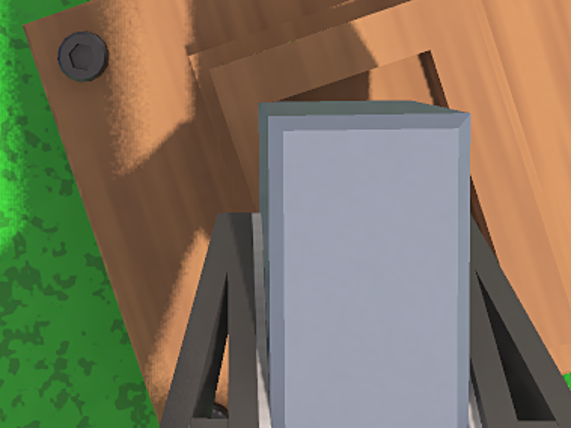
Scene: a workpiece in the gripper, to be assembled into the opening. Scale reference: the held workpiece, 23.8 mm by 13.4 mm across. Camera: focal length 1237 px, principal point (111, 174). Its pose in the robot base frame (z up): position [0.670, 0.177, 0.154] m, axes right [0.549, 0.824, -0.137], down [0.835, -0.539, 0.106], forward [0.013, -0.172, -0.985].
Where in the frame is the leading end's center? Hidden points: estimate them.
(332, 230)
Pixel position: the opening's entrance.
(393, 203)
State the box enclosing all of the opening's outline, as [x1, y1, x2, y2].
[274, 49, 513, 351]
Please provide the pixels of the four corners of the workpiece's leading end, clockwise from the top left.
(268, 112), (396, 110), (396, 347), (270, 347)
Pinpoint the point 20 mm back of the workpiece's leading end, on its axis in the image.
(354, 266)
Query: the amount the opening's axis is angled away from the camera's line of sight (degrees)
8.8
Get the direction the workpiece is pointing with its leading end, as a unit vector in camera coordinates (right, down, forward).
[0.10, -0.09, 0.99]
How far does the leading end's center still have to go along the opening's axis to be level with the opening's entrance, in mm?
Unclear when looking along the axis: roughly 0 to 13 mm. A look from the side would help.
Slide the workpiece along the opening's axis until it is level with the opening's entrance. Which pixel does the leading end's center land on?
(330, 219)
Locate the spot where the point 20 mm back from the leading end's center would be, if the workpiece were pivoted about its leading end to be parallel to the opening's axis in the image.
(343, 269)
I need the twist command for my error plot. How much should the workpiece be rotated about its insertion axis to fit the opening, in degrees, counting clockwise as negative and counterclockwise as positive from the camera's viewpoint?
17.8°
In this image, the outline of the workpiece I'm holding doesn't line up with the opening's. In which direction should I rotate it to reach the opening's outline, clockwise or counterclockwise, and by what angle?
Counterclockwise, 17.8°.
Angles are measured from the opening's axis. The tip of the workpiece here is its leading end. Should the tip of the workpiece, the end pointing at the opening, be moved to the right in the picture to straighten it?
Yes
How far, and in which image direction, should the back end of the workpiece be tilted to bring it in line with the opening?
2.4° to the left
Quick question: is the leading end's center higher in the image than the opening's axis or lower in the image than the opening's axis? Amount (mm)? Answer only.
1.7 mm lower
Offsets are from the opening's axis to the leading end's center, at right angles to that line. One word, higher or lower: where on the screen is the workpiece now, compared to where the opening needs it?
lower
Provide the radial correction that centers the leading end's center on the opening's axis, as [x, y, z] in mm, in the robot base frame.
[1.9, 5.9, 0.0]
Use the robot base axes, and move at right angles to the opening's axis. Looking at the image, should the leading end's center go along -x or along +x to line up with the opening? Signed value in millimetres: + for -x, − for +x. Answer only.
-1.9
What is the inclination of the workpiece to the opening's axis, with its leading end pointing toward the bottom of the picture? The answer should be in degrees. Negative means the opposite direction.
0.9
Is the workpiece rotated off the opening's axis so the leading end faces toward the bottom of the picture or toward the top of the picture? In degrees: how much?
0.9 degrees down
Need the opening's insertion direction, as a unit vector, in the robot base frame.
[0.00, 0.00, -1.00]
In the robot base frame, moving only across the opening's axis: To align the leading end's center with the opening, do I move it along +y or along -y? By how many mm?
5.9 mm +y
